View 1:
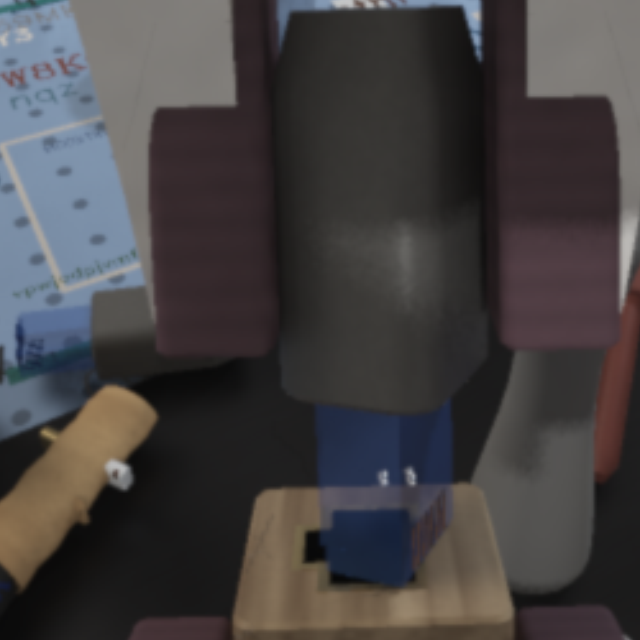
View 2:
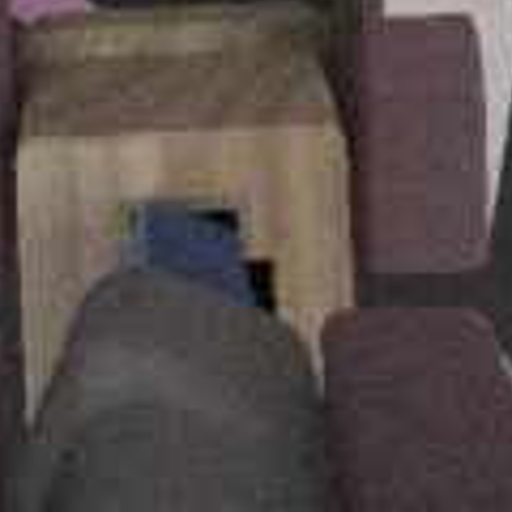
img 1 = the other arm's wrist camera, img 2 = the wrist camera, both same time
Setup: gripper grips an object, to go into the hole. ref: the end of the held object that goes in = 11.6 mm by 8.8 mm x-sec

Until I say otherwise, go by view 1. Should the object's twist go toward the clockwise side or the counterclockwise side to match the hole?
counterclockwise
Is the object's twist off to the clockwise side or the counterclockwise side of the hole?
clockwise
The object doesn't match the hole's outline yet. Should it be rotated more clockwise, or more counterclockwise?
It should be rotated more counterclockwise.
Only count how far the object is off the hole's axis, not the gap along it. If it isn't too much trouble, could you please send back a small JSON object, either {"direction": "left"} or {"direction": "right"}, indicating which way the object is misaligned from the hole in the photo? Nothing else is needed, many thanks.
{"direction": "right"}
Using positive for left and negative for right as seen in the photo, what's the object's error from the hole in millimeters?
-1.8 mm
